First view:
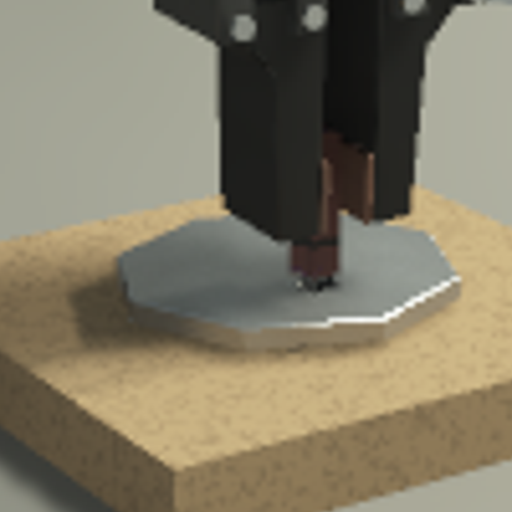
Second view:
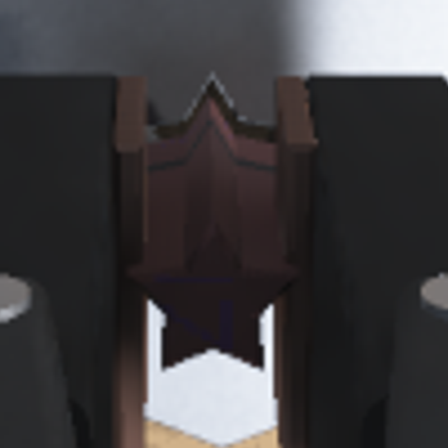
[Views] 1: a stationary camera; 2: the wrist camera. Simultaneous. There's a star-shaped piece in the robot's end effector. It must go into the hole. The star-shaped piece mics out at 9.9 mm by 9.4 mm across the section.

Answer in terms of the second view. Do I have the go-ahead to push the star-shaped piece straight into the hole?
Yes. It's lined up and straight, so push it straight in.
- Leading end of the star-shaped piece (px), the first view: [314, 272]
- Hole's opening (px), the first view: [315, 283]
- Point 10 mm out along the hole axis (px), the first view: [315, 235]
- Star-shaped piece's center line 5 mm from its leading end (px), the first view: [314, 248]
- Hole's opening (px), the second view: [212, 155]
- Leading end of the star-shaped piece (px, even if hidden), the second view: [209, 165]
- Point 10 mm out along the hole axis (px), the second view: [213, 195]
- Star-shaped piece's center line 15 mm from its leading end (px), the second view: [211, 229]
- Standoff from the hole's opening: 2.5 mm
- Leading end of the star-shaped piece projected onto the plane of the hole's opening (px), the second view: [209, 155]
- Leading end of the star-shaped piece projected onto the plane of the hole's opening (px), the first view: [315, 284]
